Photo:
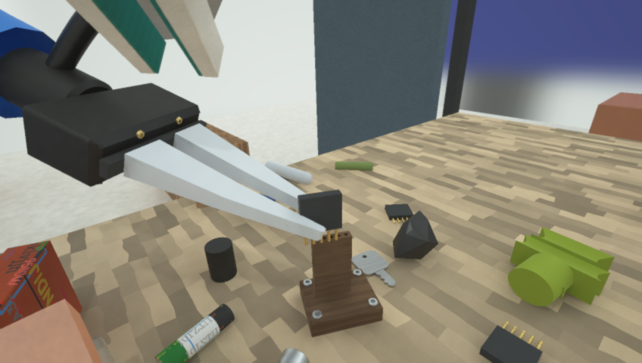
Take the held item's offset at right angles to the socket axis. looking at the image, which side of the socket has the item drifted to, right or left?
left
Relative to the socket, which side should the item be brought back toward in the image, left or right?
Right
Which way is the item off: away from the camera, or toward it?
toward
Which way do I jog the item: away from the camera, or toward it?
away
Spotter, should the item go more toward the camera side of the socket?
No
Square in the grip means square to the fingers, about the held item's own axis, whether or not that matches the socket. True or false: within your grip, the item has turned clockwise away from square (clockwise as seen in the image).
False
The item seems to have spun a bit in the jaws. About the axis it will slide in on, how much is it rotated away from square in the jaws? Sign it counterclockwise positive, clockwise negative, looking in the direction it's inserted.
30.0°
